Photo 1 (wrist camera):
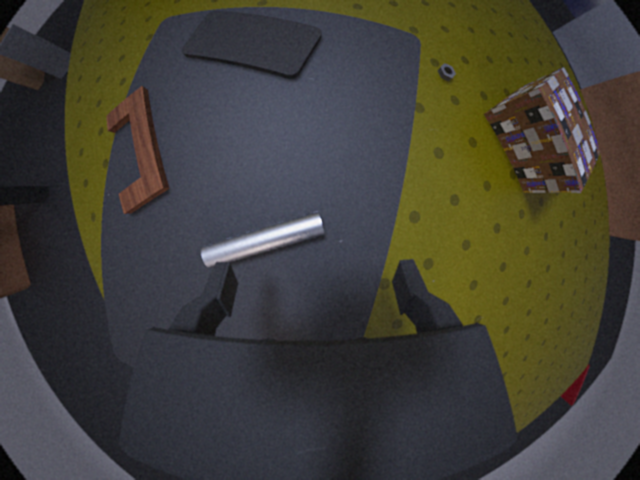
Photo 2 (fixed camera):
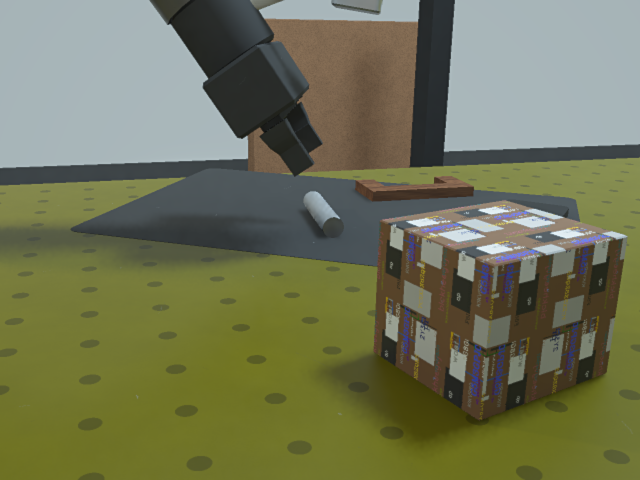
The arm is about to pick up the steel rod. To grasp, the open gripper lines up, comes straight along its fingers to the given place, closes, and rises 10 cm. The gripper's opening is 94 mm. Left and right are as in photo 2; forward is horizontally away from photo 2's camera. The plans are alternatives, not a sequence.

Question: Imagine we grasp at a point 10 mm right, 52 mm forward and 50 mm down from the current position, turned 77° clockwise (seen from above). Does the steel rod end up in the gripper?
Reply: No.

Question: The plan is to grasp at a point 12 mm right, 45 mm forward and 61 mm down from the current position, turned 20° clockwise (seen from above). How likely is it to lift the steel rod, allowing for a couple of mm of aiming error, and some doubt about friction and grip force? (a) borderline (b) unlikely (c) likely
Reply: b

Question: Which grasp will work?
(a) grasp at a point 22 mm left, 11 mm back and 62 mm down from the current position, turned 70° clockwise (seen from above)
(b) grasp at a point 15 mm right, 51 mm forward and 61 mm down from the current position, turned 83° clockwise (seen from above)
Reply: (b)

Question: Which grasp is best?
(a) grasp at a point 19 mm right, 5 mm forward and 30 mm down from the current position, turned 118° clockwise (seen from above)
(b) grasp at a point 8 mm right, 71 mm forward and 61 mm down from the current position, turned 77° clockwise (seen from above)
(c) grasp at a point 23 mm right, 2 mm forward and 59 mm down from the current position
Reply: (b)

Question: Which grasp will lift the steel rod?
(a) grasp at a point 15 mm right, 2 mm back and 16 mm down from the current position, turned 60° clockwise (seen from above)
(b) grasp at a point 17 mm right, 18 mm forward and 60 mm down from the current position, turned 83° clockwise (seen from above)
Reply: (b)
